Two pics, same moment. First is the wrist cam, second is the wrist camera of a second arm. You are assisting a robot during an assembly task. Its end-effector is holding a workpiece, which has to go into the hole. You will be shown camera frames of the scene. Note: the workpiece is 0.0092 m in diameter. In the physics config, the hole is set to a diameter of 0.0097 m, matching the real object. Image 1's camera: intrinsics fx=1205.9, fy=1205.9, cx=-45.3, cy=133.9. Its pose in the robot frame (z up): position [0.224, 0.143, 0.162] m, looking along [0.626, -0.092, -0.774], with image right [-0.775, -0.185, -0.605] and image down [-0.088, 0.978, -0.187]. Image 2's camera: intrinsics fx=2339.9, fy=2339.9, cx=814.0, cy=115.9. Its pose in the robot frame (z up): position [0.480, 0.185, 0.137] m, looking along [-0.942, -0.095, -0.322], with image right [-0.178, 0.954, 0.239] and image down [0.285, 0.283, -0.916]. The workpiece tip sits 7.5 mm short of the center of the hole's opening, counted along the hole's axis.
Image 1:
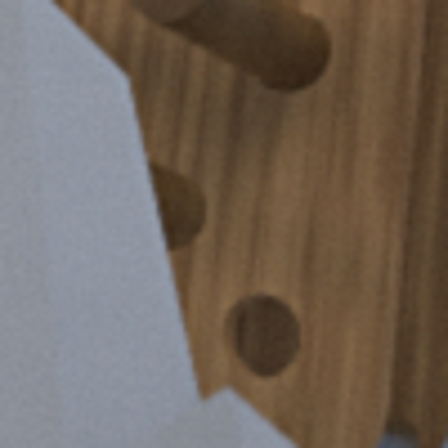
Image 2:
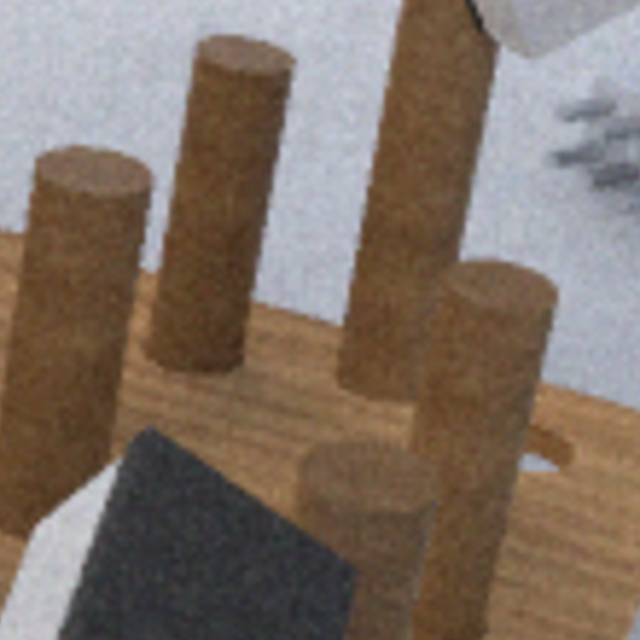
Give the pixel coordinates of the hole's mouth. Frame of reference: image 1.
[260, 335]
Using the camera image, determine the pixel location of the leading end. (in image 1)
[170, 211]
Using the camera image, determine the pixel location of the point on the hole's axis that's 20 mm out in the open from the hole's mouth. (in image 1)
[180, 324]
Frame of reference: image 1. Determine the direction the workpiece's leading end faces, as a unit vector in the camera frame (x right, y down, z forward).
[0.57, 0.21, 0.79]
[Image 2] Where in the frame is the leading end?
[384, 381]
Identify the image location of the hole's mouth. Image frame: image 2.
[525, 446]
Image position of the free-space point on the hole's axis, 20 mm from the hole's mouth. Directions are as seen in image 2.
[568, 259]
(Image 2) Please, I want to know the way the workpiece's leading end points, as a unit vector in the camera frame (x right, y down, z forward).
[-0.22, 0.93, 0.29]
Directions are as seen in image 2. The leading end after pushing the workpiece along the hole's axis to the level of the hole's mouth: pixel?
[369, 453]
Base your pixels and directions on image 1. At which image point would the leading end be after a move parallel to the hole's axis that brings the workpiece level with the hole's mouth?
[198, 220]
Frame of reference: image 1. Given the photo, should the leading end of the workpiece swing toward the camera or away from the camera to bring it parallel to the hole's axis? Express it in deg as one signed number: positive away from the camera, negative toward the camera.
-2
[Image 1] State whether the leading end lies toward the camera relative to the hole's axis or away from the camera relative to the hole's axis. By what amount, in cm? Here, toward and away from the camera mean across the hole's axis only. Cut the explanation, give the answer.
Away, 1.06 cm
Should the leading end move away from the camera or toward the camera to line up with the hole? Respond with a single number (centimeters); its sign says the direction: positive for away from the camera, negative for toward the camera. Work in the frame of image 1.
-1.06
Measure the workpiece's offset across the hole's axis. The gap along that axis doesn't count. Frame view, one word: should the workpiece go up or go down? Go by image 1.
down
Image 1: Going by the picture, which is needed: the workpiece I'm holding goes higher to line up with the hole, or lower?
lower
